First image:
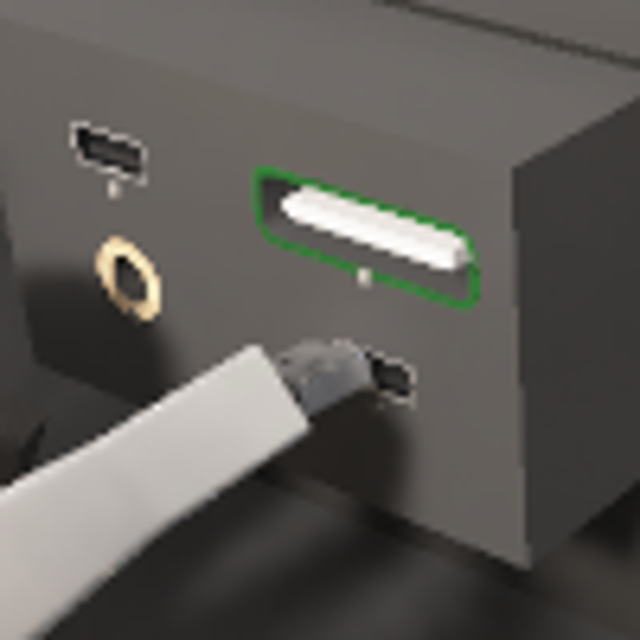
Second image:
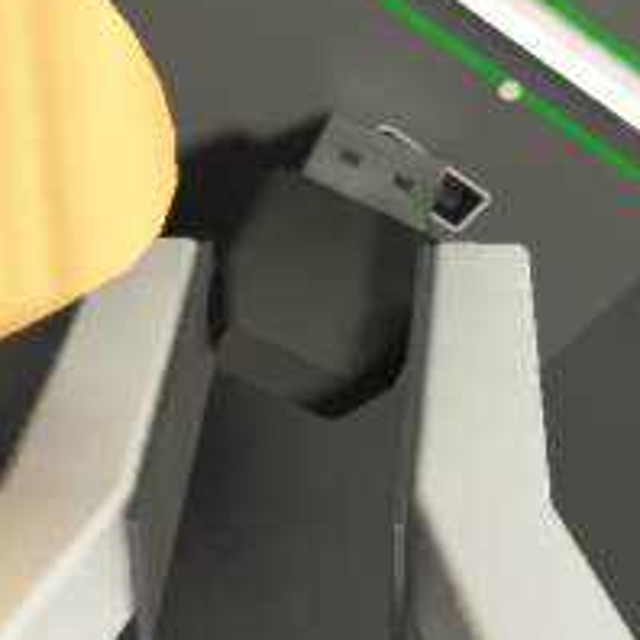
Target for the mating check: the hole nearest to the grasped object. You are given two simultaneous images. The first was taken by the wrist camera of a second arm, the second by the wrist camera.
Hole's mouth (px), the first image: (373, 371)
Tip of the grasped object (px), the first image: (340, 360)
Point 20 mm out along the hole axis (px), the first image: (260, 442)
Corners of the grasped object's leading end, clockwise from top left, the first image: (306, 340), (365, 348), (375, 381), (316, 372)
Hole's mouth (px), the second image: (421, 178)
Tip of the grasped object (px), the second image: (382, 154)
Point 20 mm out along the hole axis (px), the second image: (393, 323)
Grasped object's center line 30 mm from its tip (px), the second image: (289, 364)
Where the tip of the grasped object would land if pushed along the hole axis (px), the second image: (384, 148)
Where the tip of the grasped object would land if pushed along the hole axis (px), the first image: (344, 358)
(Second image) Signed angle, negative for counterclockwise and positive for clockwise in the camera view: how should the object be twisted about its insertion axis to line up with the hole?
16°
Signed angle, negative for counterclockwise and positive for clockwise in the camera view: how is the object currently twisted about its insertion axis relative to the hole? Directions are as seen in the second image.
-16°
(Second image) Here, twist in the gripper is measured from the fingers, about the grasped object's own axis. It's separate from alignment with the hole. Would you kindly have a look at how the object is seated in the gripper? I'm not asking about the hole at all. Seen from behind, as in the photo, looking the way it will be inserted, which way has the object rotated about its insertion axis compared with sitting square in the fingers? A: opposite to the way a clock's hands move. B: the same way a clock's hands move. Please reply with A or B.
B
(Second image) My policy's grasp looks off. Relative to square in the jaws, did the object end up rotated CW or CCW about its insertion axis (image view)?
CW
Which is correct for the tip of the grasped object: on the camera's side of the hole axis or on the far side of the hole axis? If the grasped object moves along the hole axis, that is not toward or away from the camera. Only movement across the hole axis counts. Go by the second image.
Camera's side
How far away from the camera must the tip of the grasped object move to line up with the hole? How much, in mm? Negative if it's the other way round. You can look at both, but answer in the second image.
2.6
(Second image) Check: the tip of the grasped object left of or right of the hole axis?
Left
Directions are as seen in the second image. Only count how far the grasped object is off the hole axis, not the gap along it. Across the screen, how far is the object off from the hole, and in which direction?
4.0 mm to the left
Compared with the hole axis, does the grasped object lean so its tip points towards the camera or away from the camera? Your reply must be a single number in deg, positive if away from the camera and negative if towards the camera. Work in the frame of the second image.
2
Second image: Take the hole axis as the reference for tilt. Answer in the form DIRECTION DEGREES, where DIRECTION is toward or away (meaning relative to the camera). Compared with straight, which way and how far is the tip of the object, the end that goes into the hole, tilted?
away 2
